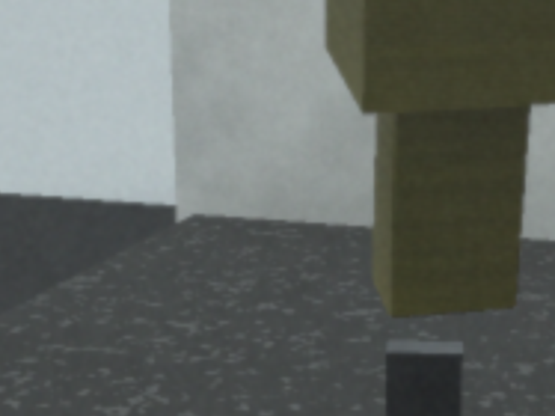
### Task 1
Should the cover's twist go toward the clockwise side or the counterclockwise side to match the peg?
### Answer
clockwise
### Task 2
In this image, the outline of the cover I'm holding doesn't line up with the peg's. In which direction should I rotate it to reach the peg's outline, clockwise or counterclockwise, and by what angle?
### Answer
Clockwise, 15°.
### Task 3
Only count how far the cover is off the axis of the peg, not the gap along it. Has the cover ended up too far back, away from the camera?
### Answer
No
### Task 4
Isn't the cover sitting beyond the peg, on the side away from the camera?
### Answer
No
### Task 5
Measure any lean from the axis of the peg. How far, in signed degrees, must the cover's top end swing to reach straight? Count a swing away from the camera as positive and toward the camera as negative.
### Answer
+11°
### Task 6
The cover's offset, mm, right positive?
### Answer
2 mm
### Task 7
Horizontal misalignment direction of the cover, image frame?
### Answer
right
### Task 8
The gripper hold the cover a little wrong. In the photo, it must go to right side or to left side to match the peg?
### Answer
Left side
